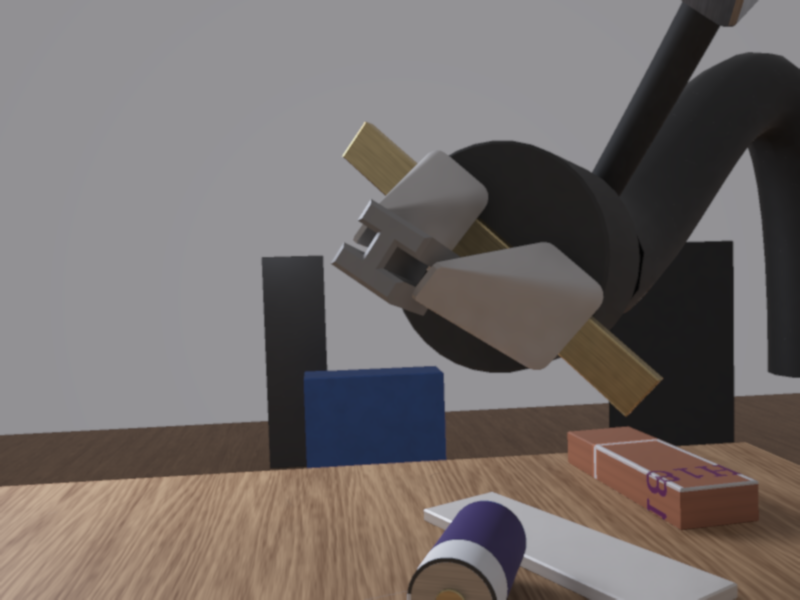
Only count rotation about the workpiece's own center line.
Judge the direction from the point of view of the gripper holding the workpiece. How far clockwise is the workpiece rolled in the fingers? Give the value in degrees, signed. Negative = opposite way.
10
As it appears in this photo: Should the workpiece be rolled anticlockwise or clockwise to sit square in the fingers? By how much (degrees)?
10° clockwise
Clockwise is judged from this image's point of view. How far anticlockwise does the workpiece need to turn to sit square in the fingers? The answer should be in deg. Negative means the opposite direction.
-10
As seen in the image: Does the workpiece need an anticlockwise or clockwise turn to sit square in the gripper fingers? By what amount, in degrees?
10° clockwise
